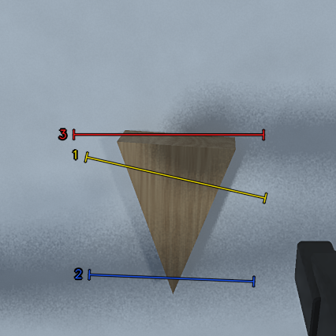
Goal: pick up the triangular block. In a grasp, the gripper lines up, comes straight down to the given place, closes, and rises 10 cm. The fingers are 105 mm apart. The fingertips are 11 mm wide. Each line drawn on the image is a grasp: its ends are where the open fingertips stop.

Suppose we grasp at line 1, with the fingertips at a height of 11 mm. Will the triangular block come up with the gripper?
Yes
